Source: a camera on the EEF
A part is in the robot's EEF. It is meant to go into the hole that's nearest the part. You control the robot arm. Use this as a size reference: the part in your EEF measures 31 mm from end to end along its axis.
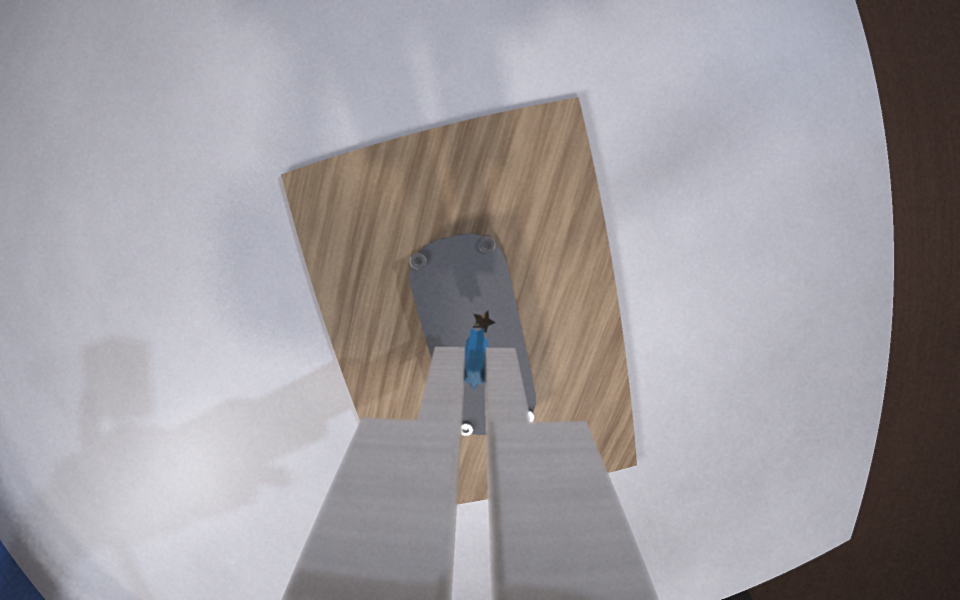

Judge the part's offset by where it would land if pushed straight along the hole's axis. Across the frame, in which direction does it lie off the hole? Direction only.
left
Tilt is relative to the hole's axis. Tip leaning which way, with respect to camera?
Toward the camera.
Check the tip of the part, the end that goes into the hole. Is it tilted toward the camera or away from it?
Toward the camera
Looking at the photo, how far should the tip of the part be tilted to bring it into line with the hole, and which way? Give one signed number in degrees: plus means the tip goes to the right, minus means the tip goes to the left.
-2°
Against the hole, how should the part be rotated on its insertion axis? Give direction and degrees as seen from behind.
Anticlockwise 14°
